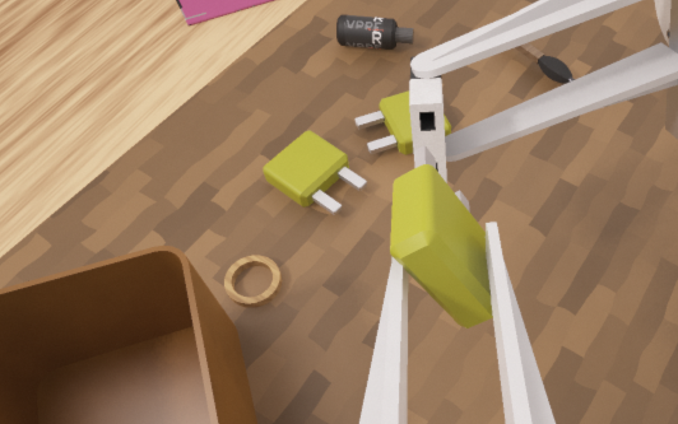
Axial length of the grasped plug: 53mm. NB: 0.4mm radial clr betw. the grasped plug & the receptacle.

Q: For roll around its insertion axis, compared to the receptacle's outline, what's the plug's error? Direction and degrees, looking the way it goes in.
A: Counterclockwise 30°
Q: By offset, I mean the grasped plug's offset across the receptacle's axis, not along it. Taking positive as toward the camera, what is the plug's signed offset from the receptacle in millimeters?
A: +3.5 mm
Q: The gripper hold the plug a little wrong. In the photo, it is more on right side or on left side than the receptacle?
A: Right side
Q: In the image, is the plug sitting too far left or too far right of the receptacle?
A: Right
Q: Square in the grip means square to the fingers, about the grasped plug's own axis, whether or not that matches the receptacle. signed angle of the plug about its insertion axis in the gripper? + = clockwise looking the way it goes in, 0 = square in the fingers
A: -30°
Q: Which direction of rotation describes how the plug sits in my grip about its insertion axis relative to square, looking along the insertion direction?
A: Counterclockwise
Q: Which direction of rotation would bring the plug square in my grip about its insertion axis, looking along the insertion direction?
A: Clockwise
